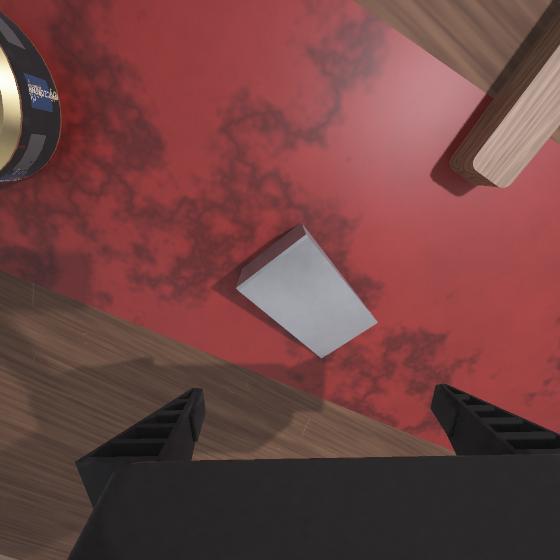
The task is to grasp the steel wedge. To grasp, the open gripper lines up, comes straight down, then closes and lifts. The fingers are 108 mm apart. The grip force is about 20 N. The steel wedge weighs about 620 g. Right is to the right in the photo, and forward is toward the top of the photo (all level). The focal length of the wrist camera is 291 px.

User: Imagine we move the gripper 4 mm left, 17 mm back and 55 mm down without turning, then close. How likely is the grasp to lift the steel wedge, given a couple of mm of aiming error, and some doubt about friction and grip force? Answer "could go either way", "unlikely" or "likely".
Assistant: unlikely
